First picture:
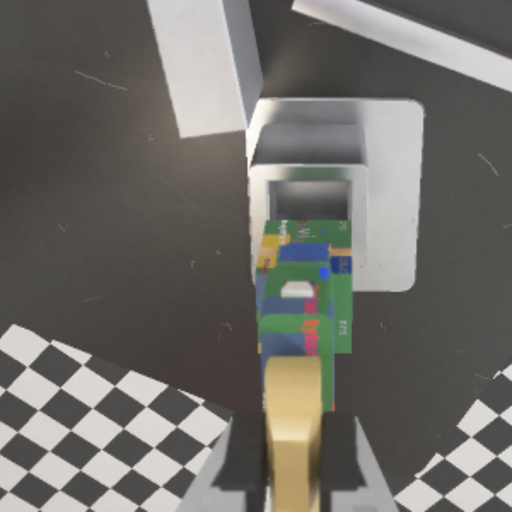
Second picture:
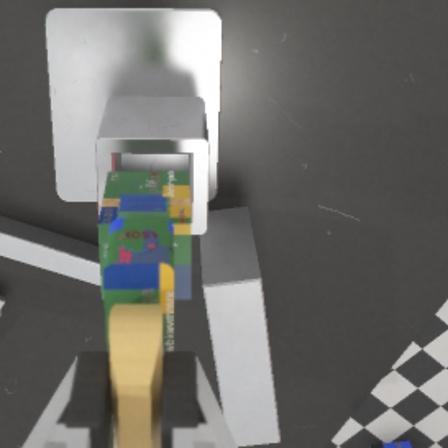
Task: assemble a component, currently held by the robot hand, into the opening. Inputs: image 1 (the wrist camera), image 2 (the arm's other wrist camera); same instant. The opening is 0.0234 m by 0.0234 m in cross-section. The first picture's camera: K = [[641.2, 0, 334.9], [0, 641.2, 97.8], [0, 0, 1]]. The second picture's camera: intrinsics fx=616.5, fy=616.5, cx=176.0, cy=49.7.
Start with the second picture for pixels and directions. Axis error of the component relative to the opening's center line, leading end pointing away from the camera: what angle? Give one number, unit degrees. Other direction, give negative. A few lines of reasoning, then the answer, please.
If it were straight, the component would be seen about 34° from end-on
It's seen about 34° from end-on
Its back end leans 34 - 34 = 0°
=> 0

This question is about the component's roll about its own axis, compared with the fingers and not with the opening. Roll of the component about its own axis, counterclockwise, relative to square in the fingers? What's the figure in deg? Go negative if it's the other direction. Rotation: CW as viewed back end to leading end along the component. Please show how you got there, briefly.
Across its leading end, its midline runs from (111, 204) to (186, 204)
Square in the fingers, that would run from (111, 204) to (186, 204)
So it's rolled about 0°
=> 0

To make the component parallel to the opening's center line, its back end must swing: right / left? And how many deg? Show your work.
Leading end at (149, 204)
50 mm back along its center line: (140, 337)
If it were straight, that would be at (139, 337)
The difference has a component of 0.7 px right
At about 4.69 px/mm, that's 0.7 / 4.69 = 0.1 mm
Its back end leans asin(0.1 / 50) = 0° that way
=> 0°

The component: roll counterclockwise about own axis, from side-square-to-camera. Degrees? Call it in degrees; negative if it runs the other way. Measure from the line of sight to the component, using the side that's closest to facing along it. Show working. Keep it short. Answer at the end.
Across its leading end, its midline runs from (111, 204) to (186, 204)
Square to the camera, that would run from (111, 202) to (186, 206)
So it's rolled about 4° counterclockwise
=> +4

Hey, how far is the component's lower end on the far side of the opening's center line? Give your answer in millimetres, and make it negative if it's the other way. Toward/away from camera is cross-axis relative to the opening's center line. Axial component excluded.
-3.3

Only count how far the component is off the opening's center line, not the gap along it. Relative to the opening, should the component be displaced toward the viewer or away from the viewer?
Away from the viewer

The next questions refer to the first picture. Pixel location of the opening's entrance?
(309, 218)

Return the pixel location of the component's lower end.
(309, 254)

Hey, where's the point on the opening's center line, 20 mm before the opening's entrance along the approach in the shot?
(306, 256)

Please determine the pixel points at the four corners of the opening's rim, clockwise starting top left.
(268, 182), (348, 183), (347, 252), (270, 252)

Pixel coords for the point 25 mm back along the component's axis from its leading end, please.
(304, 312)

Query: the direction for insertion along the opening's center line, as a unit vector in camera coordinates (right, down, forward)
[0.00, -0.33, 0.94]

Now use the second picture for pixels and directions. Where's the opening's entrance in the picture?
(152, 188)

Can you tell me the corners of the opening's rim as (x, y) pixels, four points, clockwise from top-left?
(114, 155), (190, 155), (189, 220), (116, 220)

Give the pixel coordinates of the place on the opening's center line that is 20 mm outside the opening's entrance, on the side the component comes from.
(150, 227)

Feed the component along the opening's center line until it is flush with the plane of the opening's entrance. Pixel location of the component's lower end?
(151, 179)

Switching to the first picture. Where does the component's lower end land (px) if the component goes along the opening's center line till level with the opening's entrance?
(310, 228)
